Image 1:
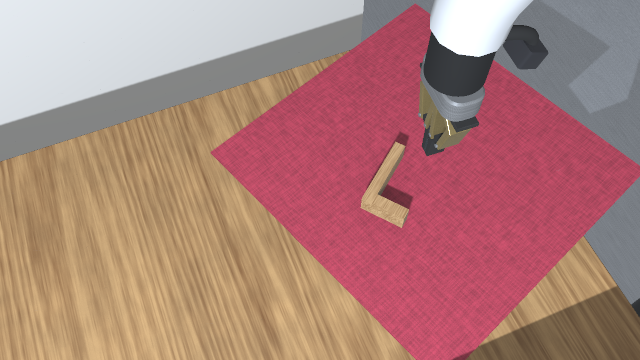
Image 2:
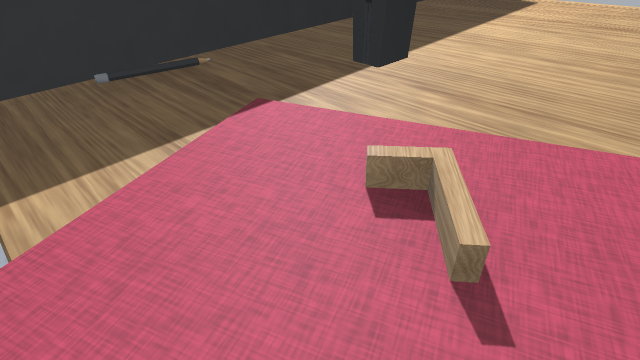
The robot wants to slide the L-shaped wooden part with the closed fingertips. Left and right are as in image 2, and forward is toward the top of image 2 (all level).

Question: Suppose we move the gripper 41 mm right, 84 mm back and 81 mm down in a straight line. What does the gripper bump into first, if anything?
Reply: Nothing
